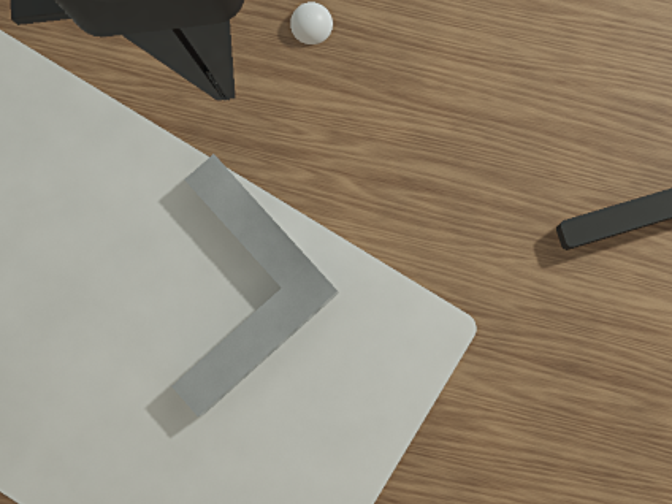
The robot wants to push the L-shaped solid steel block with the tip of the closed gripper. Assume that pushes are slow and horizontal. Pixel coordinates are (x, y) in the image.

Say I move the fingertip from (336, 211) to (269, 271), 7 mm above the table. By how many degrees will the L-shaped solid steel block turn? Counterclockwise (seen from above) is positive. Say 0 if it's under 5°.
0
